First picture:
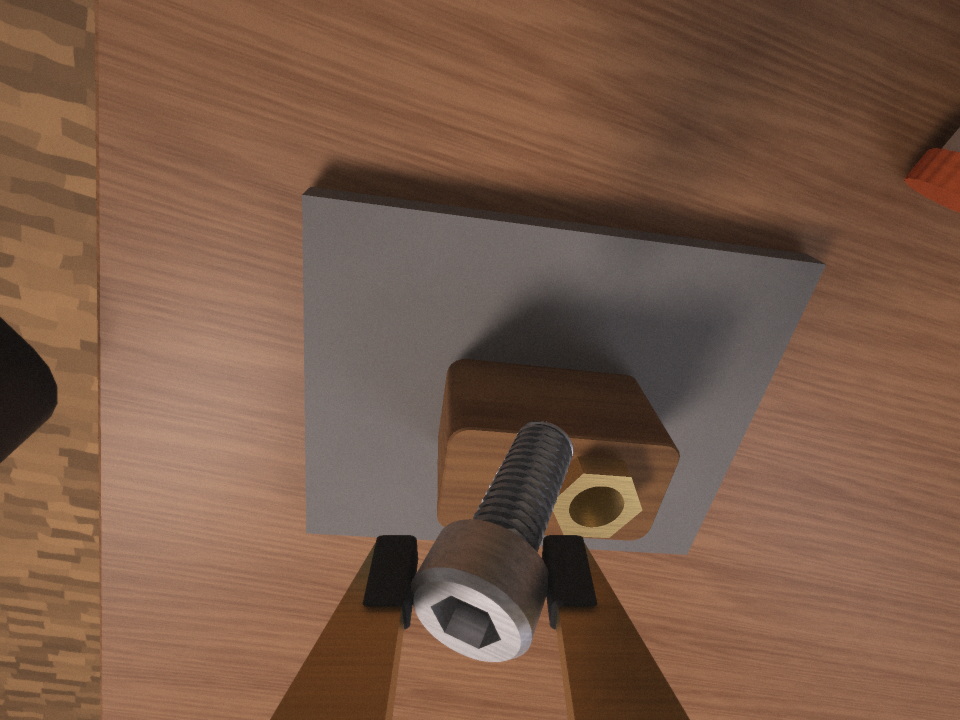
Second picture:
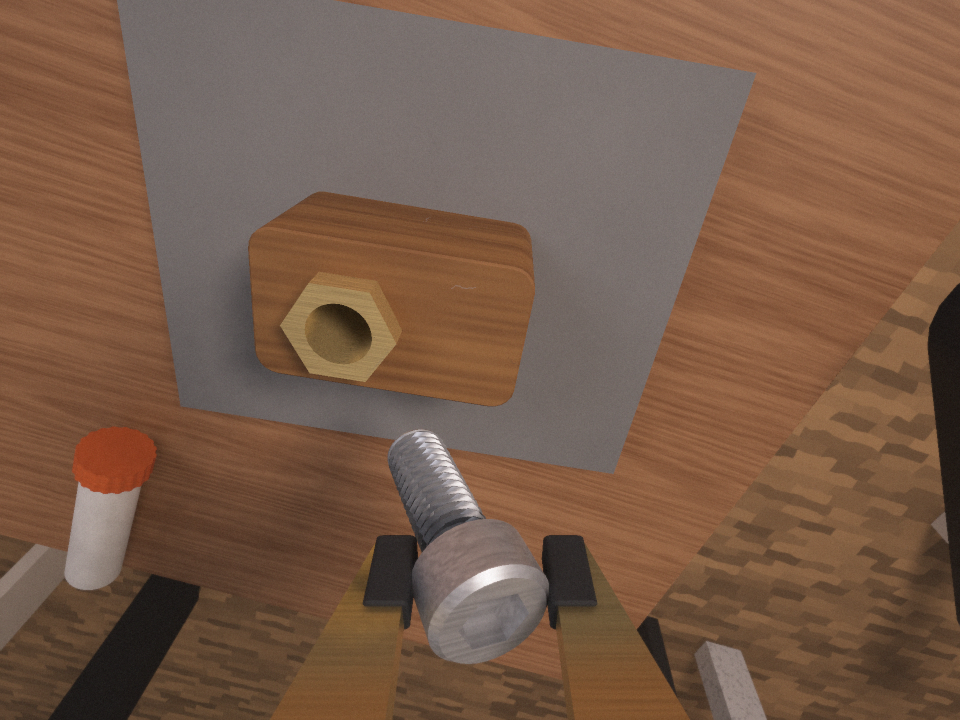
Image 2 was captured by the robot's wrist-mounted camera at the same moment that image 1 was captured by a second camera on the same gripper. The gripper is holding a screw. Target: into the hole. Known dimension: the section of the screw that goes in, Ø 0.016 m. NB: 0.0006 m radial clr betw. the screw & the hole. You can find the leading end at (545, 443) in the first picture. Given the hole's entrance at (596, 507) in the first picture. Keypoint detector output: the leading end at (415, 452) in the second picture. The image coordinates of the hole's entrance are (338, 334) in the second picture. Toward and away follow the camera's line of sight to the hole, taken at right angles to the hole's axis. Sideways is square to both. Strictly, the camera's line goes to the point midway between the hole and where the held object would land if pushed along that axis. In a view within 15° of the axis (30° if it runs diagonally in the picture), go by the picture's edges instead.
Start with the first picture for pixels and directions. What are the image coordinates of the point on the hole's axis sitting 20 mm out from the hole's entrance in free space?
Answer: (614, 560)
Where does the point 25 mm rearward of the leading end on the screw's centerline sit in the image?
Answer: (515, 509)
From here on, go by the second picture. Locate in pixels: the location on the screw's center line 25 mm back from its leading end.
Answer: (444, 514)
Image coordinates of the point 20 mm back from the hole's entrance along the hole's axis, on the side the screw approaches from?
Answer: (312, 375)
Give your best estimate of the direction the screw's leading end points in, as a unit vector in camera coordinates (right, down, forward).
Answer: [-0.37, -0.43, 0.82]
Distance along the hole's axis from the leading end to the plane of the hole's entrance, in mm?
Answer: 7.0 mm
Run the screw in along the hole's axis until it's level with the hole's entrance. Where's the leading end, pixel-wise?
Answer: (419, 436)
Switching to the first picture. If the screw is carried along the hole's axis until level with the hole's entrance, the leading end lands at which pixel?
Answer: (541, 427)
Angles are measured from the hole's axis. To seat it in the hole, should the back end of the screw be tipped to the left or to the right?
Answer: right
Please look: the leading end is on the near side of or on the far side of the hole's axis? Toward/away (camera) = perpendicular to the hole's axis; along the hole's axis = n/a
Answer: Near side
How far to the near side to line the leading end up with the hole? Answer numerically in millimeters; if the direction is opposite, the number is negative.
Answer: -35.5
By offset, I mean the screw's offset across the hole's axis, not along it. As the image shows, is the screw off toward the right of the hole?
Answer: No
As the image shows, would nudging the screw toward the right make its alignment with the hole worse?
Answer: No
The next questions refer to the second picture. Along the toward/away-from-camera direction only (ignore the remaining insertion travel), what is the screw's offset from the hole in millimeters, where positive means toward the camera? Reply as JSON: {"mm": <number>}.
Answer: {"mm": -20.8}
